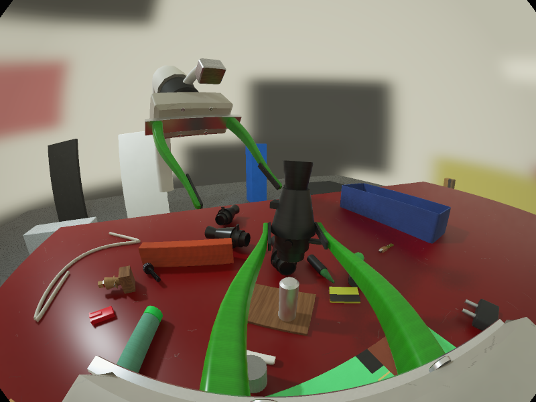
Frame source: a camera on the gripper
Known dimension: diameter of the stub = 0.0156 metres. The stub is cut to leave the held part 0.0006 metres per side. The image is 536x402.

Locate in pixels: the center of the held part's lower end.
(290, 256)
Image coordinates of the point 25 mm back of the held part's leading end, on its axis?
(293, 224)
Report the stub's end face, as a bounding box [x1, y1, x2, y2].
[282, 277, 296, 286]
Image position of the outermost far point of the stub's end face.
(289, 277)
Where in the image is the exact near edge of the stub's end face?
(289, 286)
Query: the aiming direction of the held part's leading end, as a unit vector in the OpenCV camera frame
[-0.05, 0.97, 0.22]
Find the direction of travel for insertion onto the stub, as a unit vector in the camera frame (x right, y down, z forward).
[0.00, 0.96, 0.28]
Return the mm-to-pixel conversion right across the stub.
1.3
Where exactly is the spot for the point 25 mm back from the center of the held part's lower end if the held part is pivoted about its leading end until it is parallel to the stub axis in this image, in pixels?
(292, 225)
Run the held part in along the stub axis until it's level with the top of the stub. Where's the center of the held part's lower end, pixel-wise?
(289, 279)
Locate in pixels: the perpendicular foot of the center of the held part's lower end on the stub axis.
(290, 257)
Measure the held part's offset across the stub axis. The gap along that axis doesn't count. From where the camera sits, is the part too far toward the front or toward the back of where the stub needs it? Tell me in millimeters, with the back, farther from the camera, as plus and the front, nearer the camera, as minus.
+2.1 mm
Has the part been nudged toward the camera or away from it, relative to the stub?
Away from it
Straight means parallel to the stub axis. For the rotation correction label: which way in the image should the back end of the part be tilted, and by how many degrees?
Left, 2°
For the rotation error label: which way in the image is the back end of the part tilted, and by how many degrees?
Right, 2°
